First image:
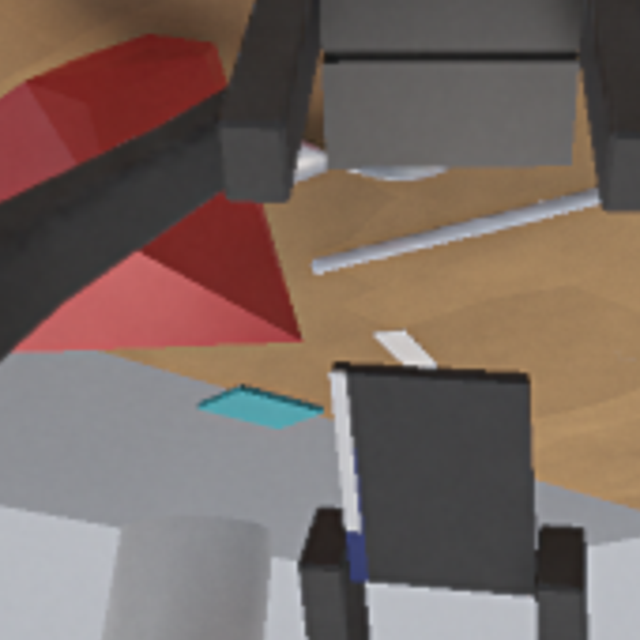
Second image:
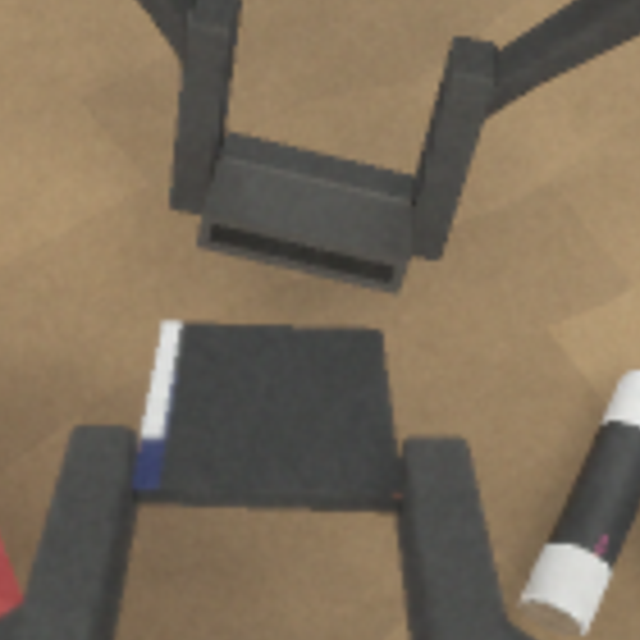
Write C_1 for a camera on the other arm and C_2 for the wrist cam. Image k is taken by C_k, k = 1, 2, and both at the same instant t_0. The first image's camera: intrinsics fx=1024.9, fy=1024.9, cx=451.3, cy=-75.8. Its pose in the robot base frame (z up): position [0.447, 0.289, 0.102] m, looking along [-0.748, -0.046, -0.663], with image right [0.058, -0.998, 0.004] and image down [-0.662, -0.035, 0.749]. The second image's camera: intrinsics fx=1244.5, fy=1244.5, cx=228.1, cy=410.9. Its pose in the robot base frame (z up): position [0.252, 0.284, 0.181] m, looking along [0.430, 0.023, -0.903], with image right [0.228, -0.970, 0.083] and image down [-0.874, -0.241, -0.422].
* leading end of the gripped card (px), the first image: [428, 371]
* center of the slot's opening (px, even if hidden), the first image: [448, 151]
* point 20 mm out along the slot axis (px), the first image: [445, 285]
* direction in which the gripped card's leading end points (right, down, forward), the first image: [-0.06, -0.96, -0.26]
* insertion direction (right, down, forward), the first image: [0.02, -0.91, -0.41]
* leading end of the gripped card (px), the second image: [272, 332]
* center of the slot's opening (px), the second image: [301, 253]
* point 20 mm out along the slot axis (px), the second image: [285, 344]
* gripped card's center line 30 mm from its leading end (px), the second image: [267, 488]
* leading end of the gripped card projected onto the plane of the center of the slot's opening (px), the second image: [296, 207]
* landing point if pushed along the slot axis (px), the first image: [431, 188]

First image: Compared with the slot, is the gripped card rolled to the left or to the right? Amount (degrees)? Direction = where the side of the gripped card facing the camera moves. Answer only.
left, 11 degrees

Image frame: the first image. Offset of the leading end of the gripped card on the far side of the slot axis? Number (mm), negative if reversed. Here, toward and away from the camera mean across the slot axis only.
-7

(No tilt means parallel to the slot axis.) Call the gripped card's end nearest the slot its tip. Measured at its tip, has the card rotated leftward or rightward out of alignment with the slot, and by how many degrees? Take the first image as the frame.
Leftward, 4°

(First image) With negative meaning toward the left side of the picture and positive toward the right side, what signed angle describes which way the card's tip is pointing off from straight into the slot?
-4°

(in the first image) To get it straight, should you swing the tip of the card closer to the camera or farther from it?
closer

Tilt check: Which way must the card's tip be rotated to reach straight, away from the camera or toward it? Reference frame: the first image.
The tip must be rotated 9° toward the camera.

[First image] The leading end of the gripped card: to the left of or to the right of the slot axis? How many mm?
left, 2 mm

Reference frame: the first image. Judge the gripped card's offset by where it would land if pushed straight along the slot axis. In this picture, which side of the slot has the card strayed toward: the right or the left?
It has strayed toward the left.

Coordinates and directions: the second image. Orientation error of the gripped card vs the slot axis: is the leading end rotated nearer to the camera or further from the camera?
further

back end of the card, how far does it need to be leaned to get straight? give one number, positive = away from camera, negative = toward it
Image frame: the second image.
+9°
